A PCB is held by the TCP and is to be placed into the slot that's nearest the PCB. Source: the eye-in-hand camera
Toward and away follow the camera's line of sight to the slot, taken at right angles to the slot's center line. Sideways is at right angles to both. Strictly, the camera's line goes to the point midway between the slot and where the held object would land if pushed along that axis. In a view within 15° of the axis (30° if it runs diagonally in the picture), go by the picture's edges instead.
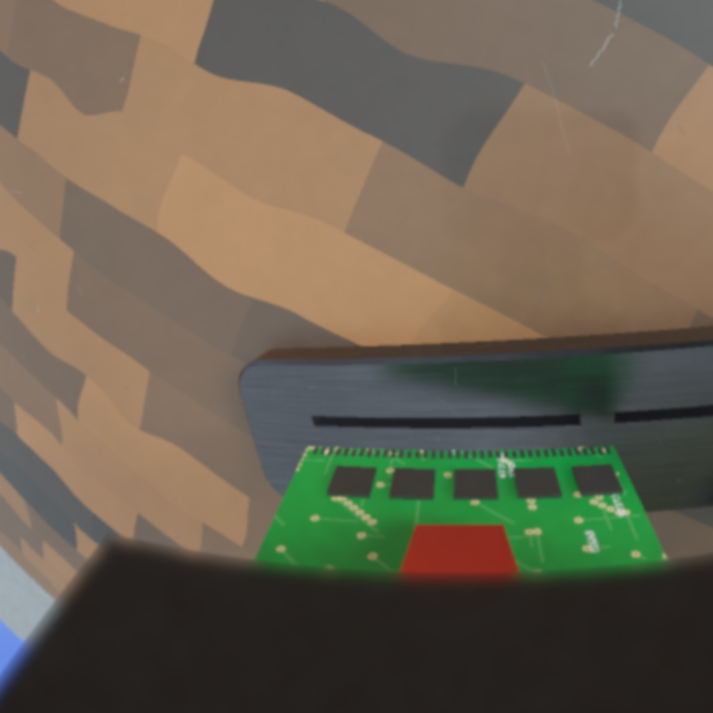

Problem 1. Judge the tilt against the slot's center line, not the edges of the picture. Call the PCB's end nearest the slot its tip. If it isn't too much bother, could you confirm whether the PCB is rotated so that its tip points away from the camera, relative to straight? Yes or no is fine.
Yes

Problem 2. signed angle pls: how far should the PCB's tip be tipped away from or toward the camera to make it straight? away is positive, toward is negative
-6°

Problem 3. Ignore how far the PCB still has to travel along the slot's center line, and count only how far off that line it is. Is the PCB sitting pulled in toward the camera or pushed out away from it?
Pulled in toward the camera, 6 mm.

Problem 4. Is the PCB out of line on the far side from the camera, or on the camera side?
On the camera side, 6 mm.

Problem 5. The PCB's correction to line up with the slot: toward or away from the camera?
Away

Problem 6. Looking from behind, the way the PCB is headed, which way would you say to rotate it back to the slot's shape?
Counterclockwise.

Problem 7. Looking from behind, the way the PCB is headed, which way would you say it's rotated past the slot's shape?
Clockwise.

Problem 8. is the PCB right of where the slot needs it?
yes

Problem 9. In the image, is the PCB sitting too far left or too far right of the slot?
Right

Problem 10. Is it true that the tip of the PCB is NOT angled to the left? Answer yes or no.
no
